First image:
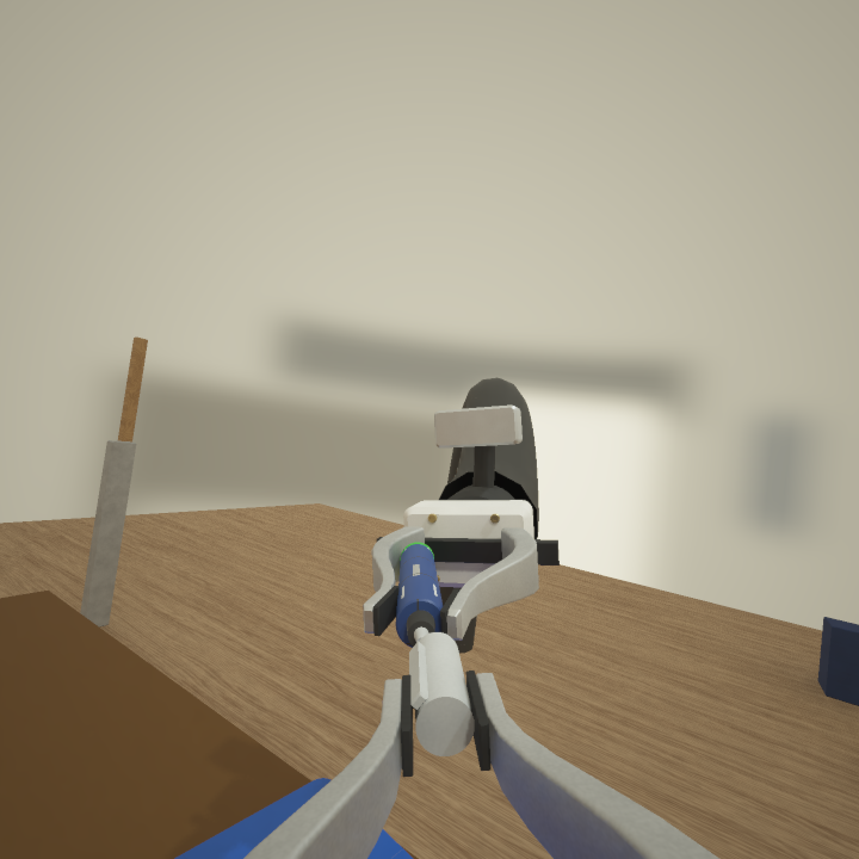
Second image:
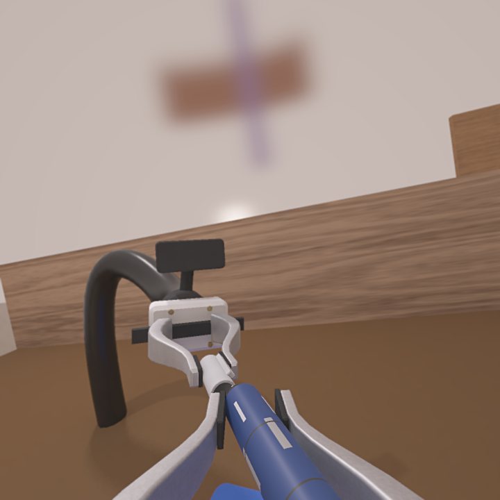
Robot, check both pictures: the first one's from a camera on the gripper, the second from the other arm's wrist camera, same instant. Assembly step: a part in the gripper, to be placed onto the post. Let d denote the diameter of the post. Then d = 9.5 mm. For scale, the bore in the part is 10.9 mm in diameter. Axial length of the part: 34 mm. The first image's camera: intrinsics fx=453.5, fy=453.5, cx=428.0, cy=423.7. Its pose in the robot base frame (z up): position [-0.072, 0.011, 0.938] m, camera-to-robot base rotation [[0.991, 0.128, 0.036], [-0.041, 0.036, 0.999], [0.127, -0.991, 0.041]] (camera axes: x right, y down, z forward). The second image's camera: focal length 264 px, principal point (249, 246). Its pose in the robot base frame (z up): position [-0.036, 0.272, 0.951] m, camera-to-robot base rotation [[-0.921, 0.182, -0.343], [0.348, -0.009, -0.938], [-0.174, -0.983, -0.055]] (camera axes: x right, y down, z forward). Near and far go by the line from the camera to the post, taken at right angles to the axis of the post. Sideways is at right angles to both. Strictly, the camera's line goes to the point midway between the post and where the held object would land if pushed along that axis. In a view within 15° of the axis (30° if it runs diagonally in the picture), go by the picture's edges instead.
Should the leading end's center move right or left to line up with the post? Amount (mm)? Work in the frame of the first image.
left, 4.1 mm
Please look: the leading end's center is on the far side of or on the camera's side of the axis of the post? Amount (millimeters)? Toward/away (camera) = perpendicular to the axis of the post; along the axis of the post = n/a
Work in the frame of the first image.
far side, 3.1 mm
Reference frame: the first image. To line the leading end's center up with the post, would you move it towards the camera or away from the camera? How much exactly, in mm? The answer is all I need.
towards, 3.1 mm
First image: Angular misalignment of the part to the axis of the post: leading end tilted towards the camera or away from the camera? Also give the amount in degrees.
0 deg
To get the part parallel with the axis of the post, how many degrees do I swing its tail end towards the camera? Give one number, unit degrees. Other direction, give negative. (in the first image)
0
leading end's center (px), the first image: (436, 654)
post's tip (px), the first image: (421, 642)
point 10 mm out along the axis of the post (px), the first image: (422, 658)
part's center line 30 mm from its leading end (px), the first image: (444, 716)
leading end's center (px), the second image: (223, 394)
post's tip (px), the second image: (233, 388)
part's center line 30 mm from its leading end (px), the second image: (210, 368)
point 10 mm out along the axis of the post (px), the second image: (227, 378)
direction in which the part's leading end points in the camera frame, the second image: [0.35, -0.02, -0.94]
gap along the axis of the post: 1.9 mm
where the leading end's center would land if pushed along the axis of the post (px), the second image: (224, 396)
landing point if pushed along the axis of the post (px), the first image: (436, 651)
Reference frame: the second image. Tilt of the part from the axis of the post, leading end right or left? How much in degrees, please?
0 deg
